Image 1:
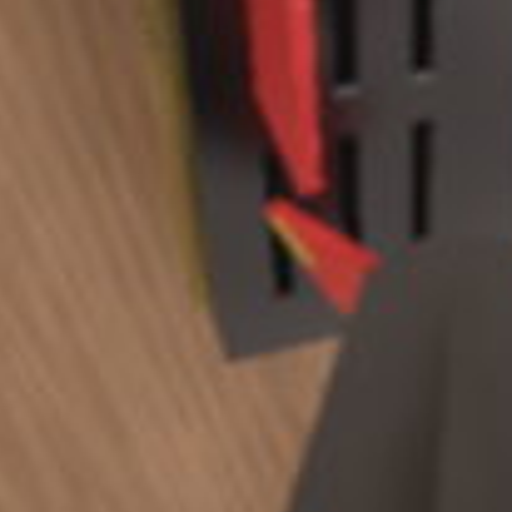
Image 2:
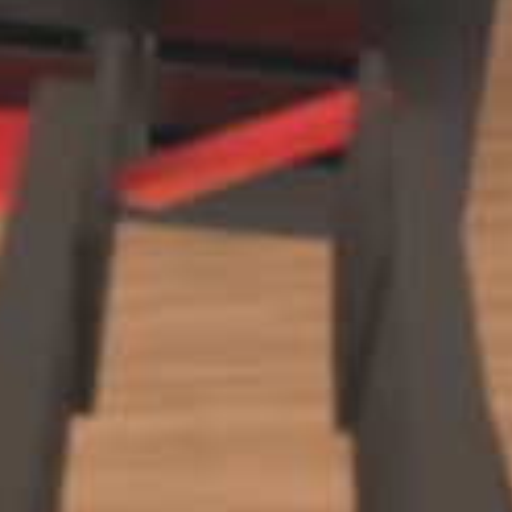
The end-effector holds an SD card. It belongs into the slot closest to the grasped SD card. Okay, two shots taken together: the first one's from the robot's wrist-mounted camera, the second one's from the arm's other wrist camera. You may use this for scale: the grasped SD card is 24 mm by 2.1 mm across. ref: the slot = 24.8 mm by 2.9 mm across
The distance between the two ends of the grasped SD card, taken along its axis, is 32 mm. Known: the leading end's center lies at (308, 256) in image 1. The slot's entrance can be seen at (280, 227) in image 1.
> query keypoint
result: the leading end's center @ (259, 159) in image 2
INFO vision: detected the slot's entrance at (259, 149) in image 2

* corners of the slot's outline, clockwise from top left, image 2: (145, 126), (376, 148), (373, 173), (143, 151)
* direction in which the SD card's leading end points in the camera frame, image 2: [-0.01, 0.16, 0.99]
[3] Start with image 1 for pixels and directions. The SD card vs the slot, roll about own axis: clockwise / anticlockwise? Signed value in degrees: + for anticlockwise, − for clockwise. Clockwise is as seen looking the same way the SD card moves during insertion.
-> 25
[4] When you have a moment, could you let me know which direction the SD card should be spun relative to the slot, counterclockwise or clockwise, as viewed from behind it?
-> Clockwise
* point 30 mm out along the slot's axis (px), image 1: (347, 382)
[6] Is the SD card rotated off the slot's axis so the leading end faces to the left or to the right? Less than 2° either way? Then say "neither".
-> left
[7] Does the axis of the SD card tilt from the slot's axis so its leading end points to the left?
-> yes
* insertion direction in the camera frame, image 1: [-0.40, -0.60, 0.69]
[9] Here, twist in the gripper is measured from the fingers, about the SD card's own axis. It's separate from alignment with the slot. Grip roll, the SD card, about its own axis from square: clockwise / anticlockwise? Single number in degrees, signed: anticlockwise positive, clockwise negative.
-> 23
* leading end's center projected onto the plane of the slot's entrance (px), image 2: (260, 133)
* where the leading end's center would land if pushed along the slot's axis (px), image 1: (294, 223)
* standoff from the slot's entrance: 0.007 m
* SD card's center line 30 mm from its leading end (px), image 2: (252, 139)
